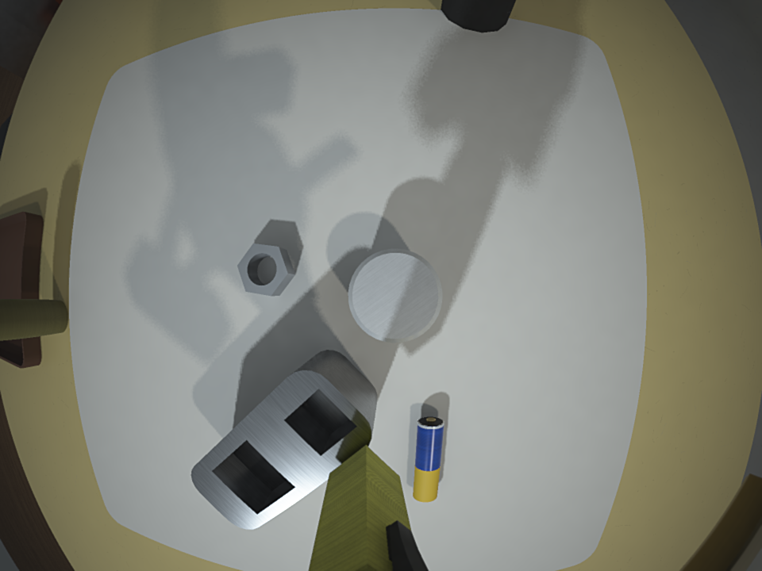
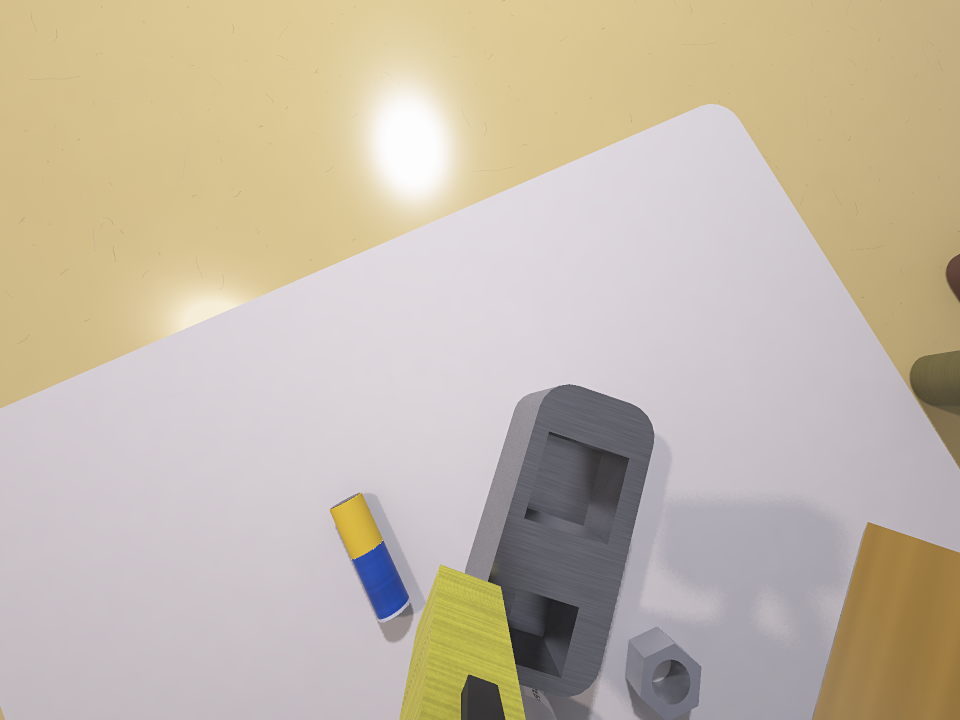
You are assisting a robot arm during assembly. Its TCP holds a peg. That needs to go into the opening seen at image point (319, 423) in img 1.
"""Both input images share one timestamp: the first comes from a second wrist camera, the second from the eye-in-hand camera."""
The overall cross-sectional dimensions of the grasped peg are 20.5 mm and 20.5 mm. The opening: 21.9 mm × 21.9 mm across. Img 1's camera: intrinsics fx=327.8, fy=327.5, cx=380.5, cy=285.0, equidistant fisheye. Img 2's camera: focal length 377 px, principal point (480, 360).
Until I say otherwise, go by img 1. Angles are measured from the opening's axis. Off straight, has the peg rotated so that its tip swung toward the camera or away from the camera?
Away from the camera

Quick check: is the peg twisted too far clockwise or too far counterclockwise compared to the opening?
clockwise

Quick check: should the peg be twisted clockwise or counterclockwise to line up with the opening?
counterclockwise

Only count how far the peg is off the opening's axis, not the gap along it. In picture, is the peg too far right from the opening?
Yes

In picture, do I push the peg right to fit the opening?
No

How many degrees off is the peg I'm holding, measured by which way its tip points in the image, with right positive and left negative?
-4°

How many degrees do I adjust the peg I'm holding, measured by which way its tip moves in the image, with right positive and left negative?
4°

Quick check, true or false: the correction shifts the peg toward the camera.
True

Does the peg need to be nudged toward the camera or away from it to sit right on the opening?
Toward it

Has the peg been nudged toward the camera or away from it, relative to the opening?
Away from it
